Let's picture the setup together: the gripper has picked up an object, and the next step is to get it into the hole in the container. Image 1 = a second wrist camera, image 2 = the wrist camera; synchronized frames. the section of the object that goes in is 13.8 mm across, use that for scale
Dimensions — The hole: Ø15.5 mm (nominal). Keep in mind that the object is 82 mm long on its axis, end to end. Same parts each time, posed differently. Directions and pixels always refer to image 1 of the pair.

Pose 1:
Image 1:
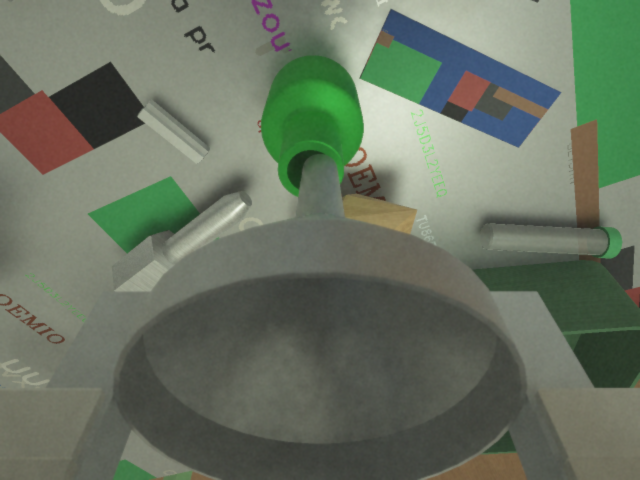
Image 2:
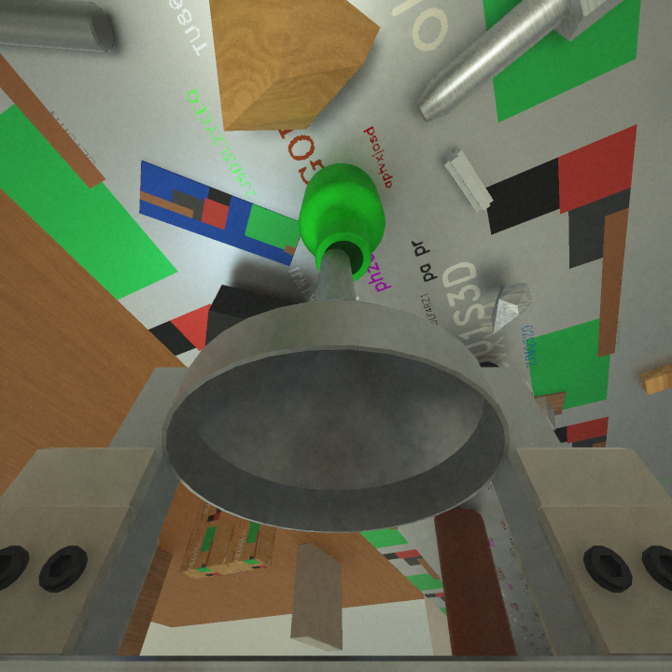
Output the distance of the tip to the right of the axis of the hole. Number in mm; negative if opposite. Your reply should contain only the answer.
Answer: 3
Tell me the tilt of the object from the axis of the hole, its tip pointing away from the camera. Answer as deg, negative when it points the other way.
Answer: 0.2
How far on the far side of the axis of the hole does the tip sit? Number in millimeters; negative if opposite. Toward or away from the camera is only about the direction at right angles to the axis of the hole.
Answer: -1
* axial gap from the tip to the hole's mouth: 0 mm

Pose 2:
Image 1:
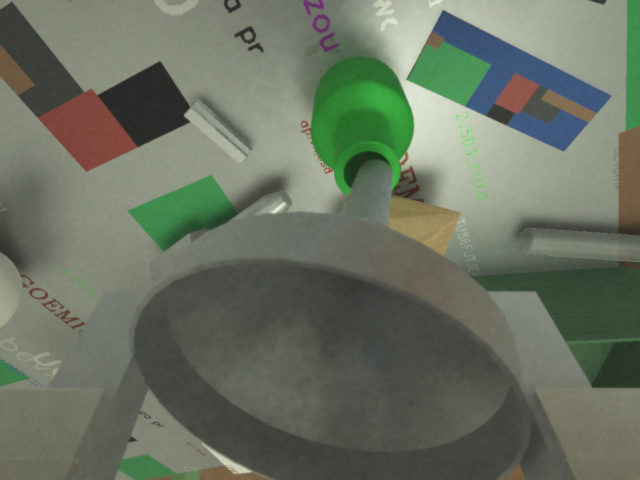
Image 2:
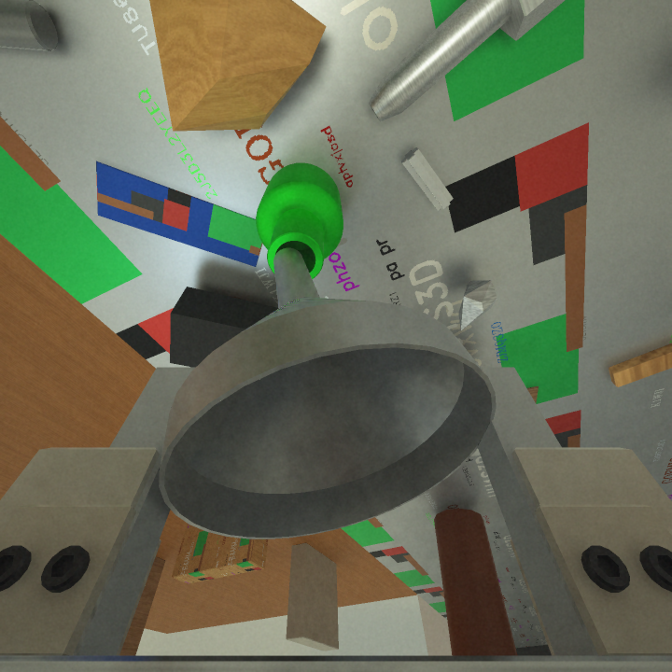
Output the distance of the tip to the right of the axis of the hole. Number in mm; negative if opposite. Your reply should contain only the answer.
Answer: 3
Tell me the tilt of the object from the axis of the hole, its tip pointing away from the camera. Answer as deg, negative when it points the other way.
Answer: 3.6
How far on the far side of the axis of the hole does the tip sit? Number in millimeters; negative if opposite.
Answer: 1
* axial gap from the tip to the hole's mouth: 1 mm

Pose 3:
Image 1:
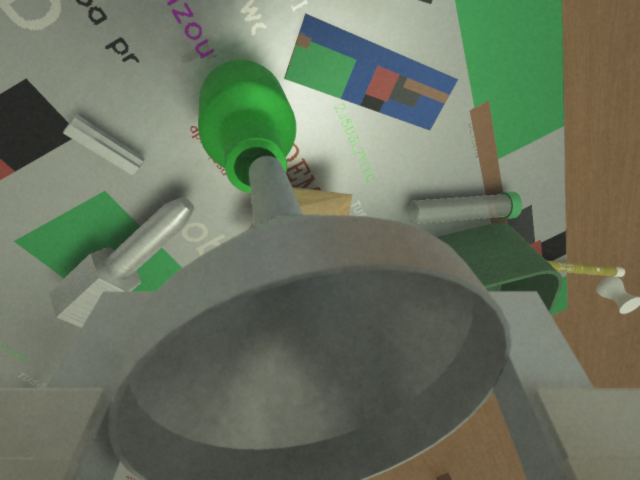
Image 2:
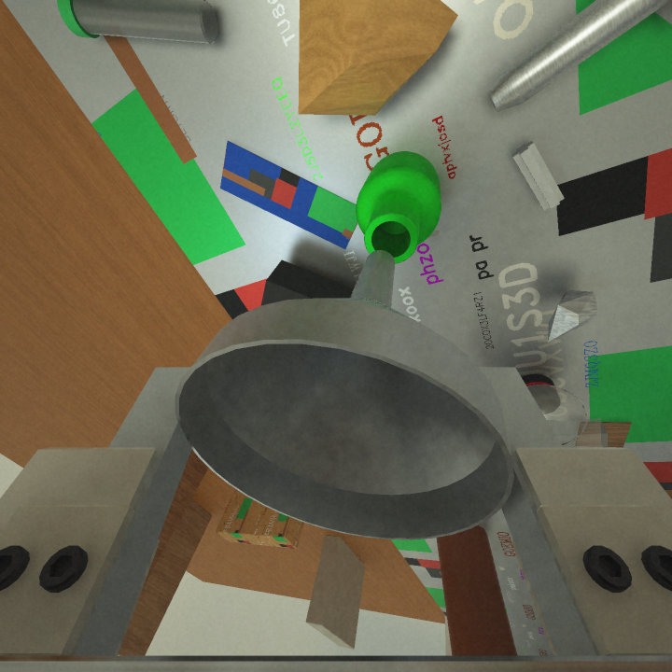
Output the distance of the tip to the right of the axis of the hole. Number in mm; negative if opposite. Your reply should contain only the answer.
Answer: 3
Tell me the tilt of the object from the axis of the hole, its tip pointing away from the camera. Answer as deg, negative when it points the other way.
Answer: 0.0
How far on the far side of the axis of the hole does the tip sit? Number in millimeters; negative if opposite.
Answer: -4
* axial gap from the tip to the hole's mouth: 12 mm

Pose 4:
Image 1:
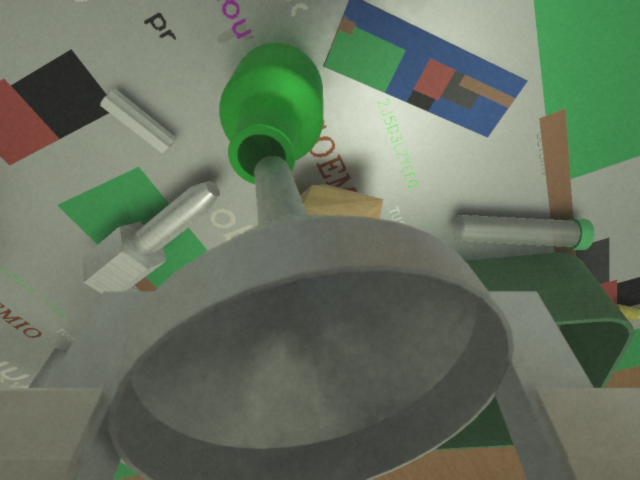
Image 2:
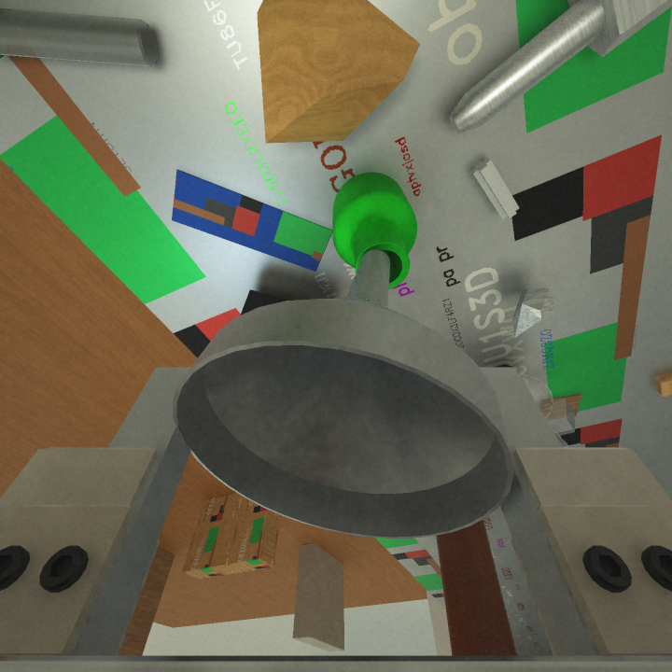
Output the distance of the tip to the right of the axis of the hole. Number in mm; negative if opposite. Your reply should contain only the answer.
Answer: 4
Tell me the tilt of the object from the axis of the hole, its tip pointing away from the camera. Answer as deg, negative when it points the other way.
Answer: 3.5
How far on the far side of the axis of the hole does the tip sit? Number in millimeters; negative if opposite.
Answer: 3
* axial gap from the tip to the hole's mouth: 3 mm
